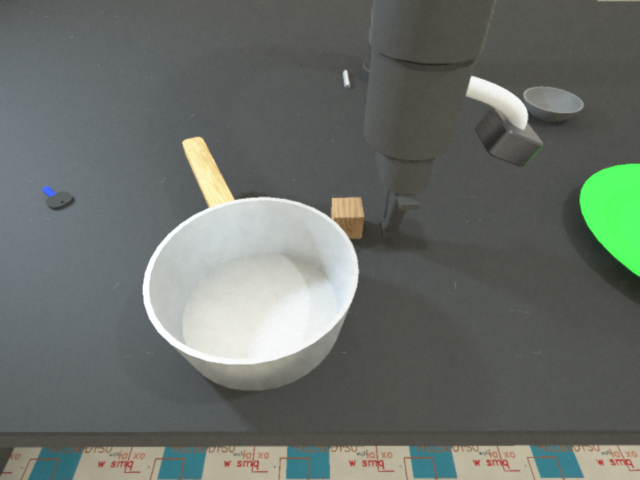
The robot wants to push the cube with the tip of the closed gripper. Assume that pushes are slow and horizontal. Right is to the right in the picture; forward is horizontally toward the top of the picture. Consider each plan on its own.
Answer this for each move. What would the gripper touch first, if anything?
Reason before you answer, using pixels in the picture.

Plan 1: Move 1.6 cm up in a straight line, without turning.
Path of the gripper's tip: (388, 231) to (390, 220)
Height above the table: 0.9 cm to 2.5 cm
Nothing is in the way.
Answer: Nothing

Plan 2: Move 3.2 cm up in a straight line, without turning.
Path of the gripper's tip: (388, 231) to (393, 207)
Height above the table: 0.9 cm to 4.2 cm
Nothing is in the way.
Answer: Nothing
